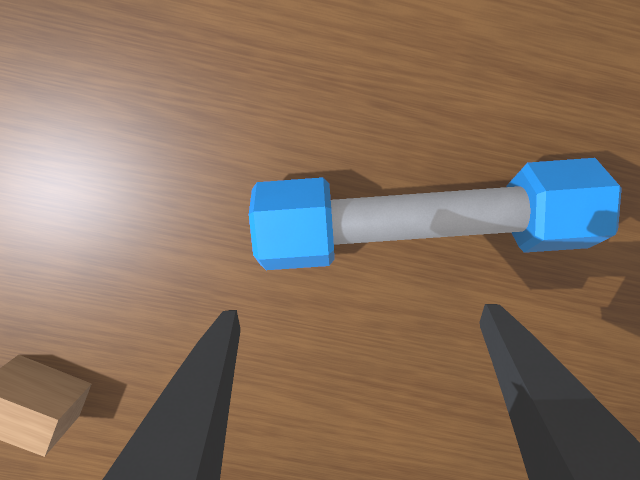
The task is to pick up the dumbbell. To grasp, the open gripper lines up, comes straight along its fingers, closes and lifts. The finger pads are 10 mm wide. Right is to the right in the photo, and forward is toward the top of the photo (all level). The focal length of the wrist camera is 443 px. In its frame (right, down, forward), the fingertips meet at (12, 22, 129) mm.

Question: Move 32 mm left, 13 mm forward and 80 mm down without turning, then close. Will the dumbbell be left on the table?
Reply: Yes.

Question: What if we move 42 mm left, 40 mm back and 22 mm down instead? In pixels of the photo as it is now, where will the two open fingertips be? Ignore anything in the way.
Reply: (140, 396) and (335, 392)

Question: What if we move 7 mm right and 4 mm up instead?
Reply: (261, 324) and (512, 318)

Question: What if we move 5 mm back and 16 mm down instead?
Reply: (248, 312) and (463, 307)

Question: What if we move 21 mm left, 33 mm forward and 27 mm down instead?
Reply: (184, 194) and (398, 188)
